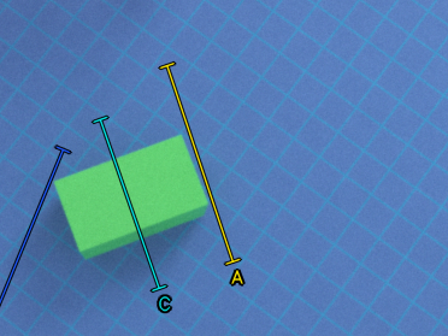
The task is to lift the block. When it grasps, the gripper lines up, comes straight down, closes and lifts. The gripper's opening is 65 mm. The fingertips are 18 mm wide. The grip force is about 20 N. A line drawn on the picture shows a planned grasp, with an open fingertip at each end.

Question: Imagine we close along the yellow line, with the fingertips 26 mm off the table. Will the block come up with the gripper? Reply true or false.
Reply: false
